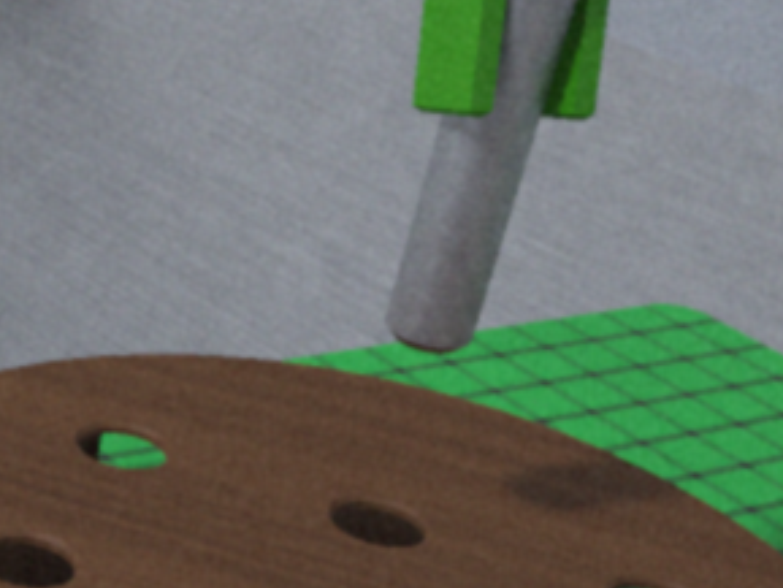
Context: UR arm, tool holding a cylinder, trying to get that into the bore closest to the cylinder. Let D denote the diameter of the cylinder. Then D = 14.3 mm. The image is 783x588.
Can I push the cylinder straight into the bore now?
Yes. It's lined up and straight, so push it straight in.
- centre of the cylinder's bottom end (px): (425, 340)
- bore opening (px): (379, 520)
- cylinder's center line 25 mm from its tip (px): (467, 196)
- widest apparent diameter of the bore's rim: 97 px
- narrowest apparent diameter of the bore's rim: 44 px
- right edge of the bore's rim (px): (426, 532)
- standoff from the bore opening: 34.2 mm
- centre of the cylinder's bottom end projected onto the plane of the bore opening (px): (378, 519)
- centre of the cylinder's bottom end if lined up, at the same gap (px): (425, 341)
